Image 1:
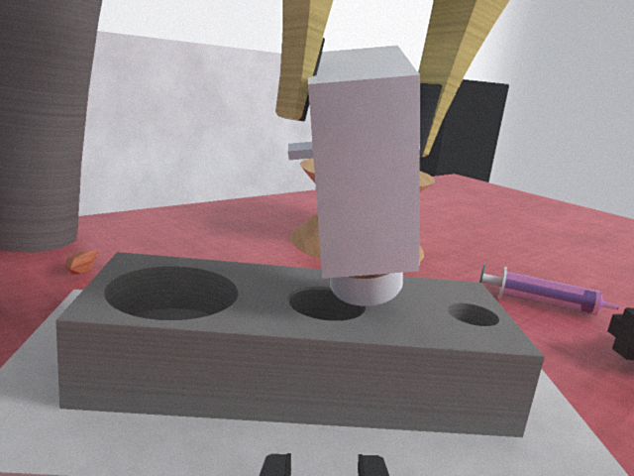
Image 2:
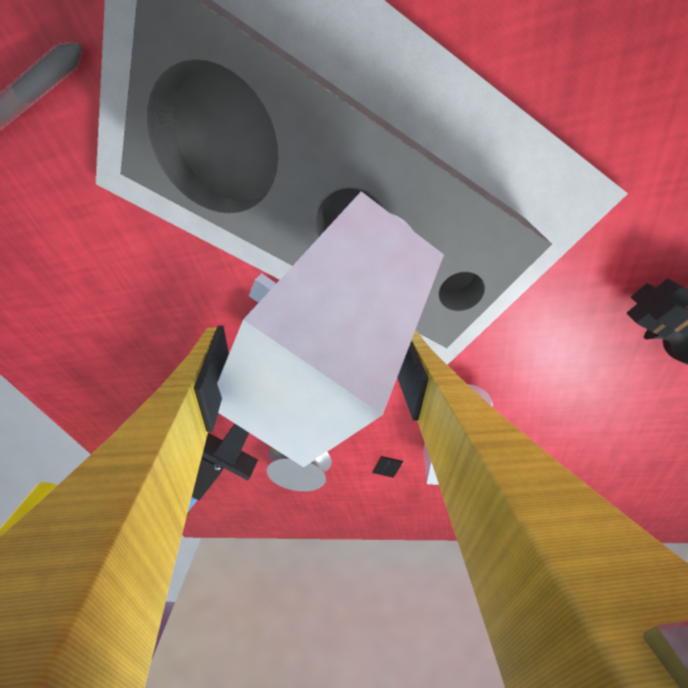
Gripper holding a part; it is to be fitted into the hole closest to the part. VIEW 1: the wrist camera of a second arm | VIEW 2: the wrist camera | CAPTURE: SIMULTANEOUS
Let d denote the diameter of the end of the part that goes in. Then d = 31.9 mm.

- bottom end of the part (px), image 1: (366, 284)
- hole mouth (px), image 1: (326, 302)
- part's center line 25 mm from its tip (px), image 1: (364, 235)
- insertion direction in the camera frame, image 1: [-0.11, 0.95, 0.31]
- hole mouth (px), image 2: (349, 226)
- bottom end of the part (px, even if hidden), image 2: (383, 246)
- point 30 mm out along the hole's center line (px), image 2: (343, 251)
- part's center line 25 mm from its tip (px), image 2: (366, 273)
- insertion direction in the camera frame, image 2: [0.10, -0.61, 0.78]
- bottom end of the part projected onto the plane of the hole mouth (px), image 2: (383, 239)
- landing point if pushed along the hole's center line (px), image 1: (363, 302)

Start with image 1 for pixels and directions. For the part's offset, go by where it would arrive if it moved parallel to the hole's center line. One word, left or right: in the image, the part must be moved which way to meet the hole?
left

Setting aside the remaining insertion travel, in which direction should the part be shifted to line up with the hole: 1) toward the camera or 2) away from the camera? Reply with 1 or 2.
1

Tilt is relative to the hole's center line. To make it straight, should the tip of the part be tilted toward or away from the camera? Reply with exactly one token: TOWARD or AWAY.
TOWARD

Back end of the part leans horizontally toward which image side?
Left

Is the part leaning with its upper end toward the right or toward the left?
Its upper end is leaning toward the left.
